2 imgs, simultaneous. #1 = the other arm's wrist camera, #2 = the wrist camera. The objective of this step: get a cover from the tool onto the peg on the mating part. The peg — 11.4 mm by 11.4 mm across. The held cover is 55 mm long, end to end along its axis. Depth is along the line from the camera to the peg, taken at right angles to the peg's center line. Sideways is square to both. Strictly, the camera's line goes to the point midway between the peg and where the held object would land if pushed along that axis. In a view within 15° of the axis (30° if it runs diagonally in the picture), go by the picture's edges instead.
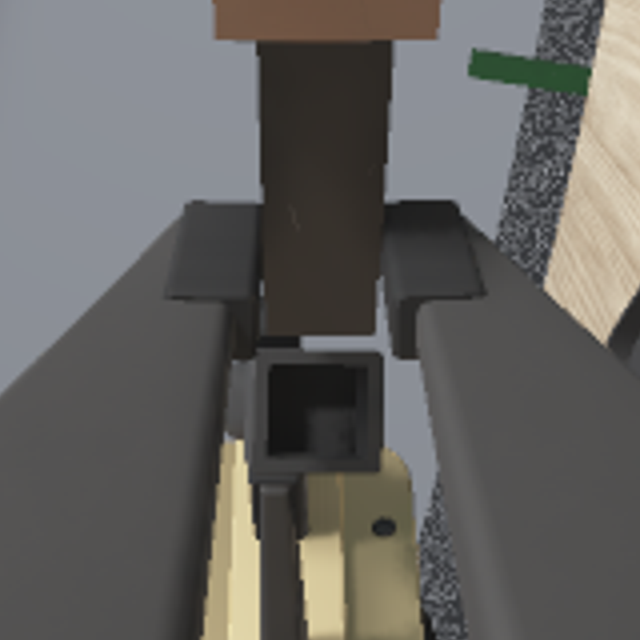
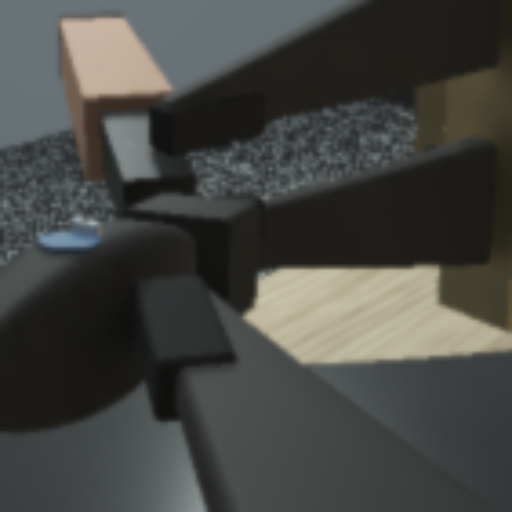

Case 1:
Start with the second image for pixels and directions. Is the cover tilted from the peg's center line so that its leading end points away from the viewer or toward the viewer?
Away
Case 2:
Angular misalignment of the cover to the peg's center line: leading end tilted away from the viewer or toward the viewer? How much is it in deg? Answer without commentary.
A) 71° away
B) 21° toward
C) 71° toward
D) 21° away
D
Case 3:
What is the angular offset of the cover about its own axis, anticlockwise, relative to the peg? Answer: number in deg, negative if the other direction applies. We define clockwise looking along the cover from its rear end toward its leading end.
-1
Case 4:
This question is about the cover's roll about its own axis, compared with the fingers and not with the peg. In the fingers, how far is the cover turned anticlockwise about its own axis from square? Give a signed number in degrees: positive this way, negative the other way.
-3
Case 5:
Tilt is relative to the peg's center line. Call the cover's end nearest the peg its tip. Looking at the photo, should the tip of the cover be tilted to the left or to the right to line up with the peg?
To the left.
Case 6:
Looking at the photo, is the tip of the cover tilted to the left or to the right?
To the right.
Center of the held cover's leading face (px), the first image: (318, 412)
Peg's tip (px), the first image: (320, 295)
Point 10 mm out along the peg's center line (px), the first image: (319, 346)
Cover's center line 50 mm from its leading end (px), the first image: (278, 399)
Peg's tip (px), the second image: (160, 211)
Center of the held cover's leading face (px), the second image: (207, 250)
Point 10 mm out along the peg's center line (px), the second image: (170, 233)
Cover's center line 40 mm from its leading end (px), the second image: (55, 335)
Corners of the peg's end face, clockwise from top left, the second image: (123, 179), (196, 174), (197, 241), (125, 247)
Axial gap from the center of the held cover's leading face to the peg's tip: 18 mm
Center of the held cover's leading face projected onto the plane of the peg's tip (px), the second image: (186, 208)
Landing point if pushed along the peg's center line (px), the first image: (319, 324)
